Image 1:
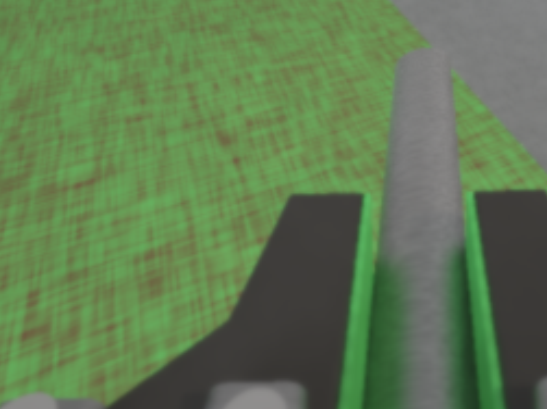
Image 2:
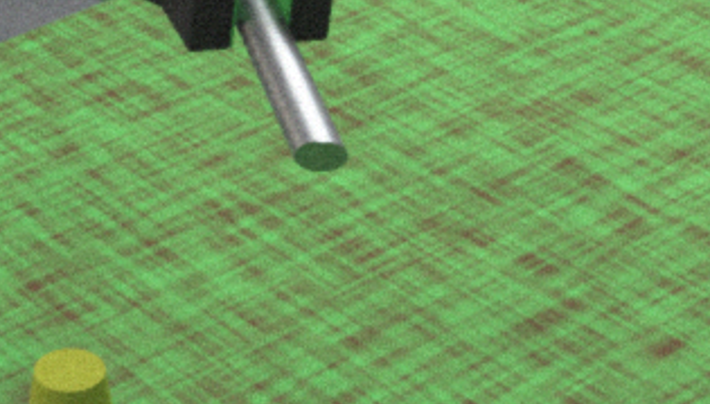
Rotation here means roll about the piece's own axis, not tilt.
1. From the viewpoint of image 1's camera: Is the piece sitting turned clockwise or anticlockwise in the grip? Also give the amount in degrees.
anticlockwise, 15 degrees
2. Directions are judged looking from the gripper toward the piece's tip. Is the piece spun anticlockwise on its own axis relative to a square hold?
yes
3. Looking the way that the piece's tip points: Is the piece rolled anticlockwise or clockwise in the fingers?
anticlockwise
